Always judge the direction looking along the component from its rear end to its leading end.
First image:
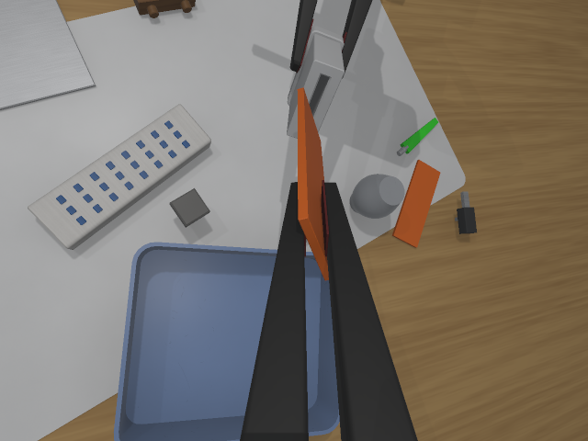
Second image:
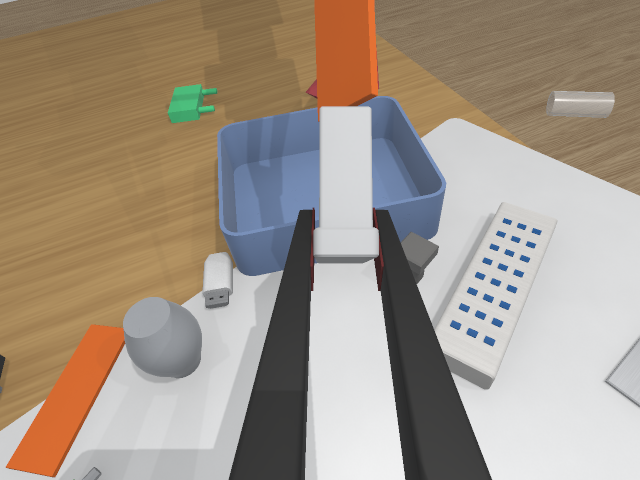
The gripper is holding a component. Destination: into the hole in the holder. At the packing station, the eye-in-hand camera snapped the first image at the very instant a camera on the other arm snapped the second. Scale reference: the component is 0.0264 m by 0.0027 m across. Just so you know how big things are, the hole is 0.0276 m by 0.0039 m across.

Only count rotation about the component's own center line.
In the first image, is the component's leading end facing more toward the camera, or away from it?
Away

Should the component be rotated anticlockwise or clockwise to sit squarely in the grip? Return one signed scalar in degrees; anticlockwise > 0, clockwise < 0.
-18.0
